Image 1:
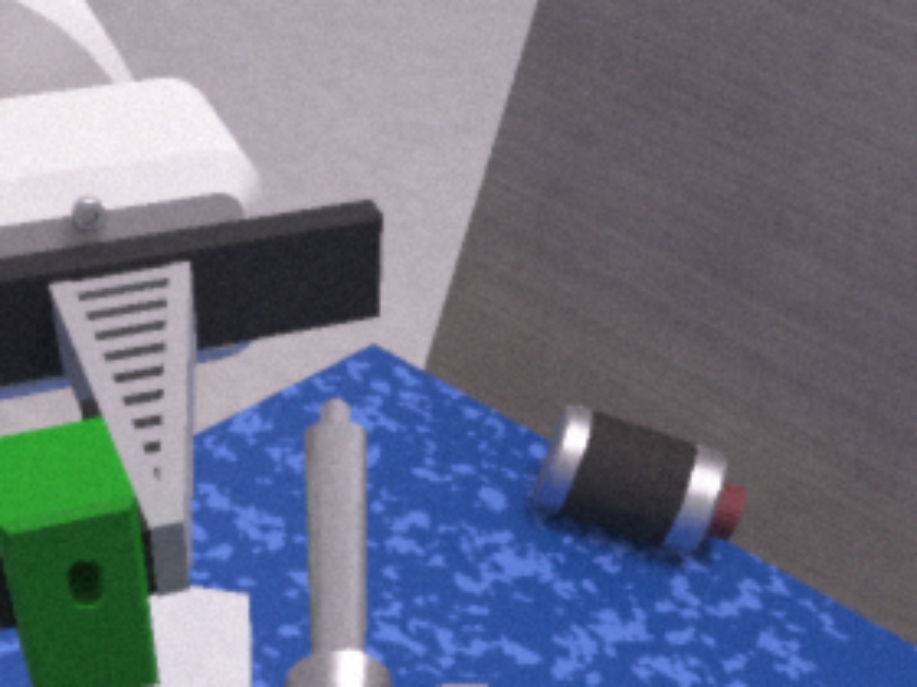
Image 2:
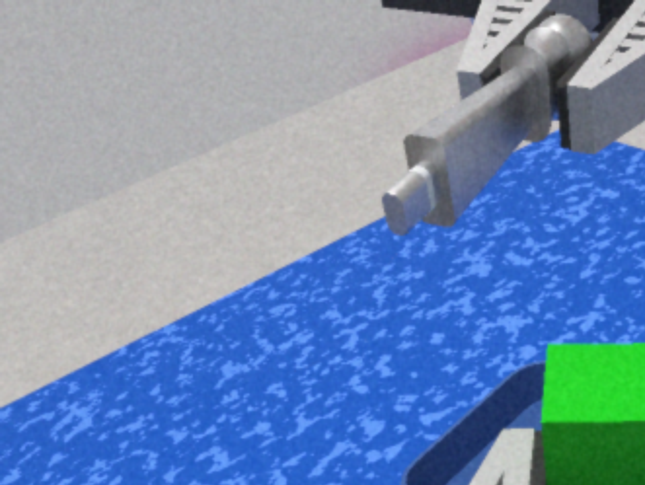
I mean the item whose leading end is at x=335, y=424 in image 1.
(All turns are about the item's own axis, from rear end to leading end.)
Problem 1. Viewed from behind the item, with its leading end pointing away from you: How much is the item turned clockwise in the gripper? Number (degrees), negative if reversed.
0
